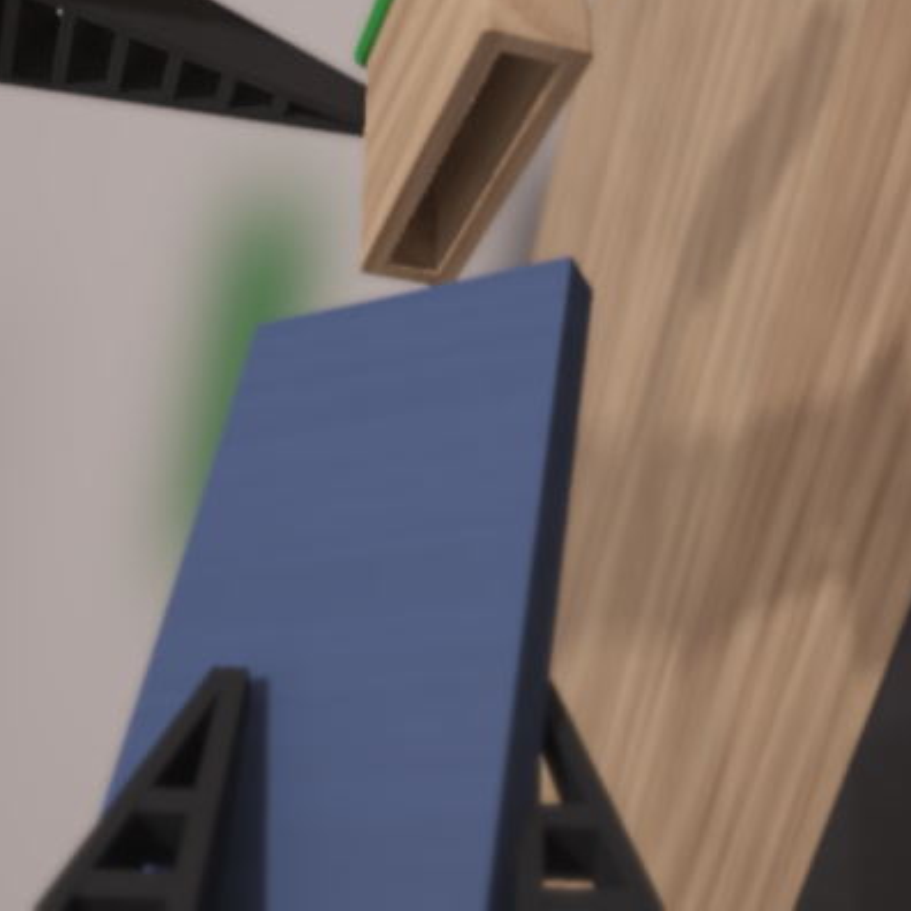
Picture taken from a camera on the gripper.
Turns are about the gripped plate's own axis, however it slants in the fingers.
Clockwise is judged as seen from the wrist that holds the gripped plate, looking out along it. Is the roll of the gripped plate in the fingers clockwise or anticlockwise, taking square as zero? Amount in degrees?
27.5° anticlockwise

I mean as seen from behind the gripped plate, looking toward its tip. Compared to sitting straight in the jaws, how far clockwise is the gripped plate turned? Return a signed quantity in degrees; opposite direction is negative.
-27.5

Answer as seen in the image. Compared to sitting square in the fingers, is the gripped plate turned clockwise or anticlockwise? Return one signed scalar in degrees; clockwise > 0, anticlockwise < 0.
-27.5

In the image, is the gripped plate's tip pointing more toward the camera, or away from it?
Away

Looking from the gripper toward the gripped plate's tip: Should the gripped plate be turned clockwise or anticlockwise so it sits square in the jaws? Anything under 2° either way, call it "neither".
Clockwise
